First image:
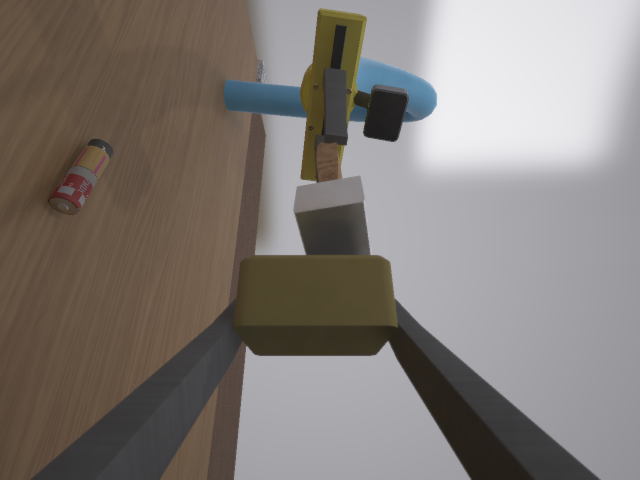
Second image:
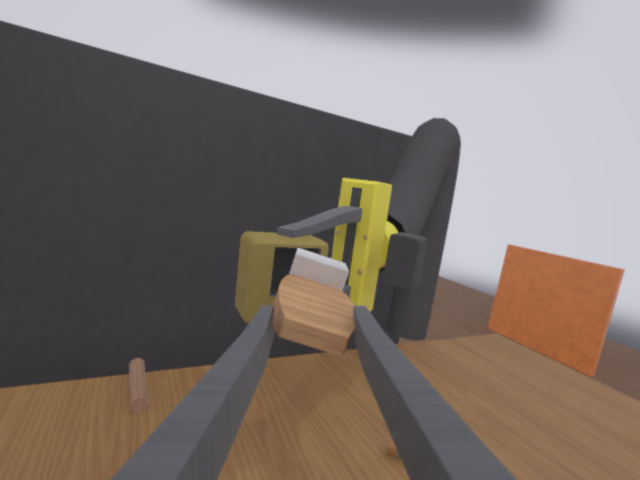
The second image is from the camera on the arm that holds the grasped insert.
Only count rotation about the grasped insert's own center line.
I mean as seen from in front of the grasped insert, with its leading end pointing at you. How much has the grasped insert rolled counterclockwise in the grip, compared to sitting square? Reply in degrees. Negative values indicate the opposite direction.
18.4
